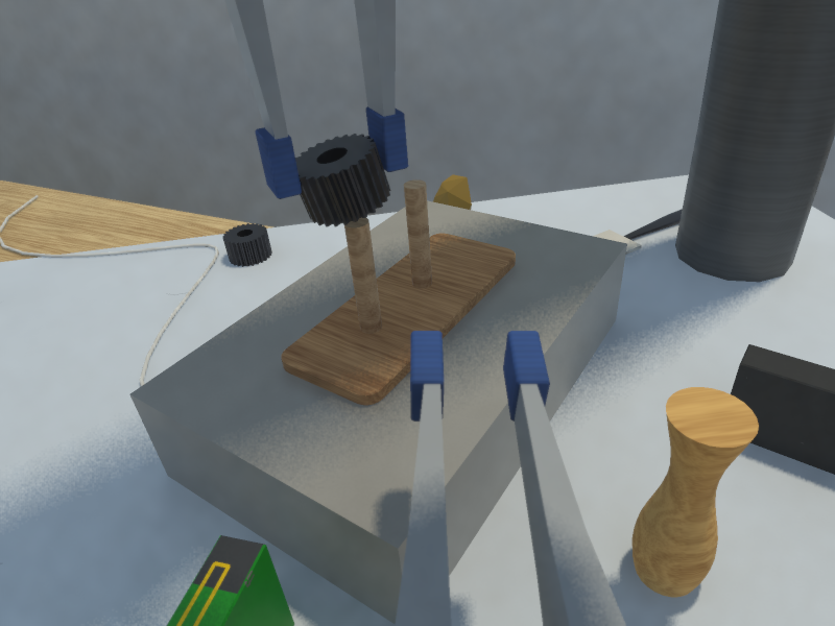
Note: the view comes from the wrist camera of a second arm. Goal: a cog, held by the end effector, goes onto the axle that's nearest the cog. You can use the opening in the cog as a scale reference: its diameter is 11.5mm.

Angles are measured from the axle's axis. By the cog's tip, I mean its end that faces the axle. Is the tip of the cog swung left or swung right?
It's swung right.
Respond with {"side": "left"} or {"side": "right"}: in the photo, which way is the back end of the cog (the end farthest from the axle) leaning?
{"side": "left"}
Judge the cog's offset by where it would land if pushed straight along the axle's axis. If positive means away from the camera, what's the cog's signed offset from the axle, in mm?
-5.9 mm
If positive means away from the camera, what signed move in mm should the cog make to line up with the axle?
+5.9 mm
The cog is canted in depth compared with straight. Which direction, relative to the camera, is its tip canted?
Away from the camera
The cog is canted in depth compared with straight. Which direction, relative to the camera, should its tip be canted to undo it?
Toward the camera
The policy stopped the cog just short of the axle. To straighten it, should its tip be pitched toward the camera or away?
Its tip should be pitched toward the camera.
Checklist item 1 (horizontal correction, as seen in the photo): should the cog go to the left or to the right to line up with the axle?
Right
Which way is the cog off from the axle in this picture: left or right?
left
